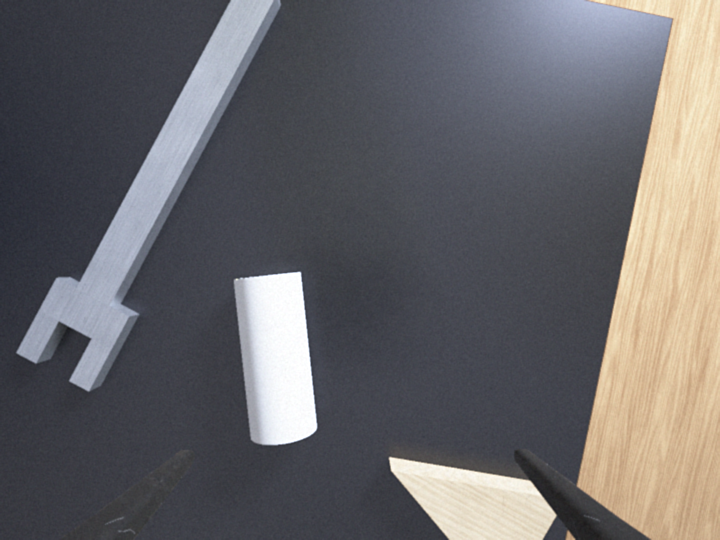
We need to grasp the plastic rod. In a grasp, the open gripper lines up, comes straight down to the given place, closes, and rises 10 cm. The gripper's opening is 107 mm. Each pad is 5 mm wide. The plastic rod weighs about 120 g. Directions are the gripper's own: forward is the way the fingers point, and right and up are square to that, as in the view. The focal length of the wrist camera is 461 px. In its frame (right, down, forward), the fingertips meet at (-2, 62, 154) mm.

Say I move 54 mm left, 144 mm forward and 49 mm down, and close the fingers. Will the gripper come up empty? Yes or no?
Yes

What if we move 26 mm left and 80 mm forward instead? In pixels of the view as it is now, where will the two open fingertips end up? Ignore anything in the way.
(197, 390) and (408, 390)

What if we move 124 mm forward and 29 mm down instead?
(266, 418) and (443, 417)

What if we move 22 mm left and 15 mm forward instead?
(148, 439) and (440, 438)

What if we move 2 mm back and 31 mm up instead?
(191, 364) and (516, 363)
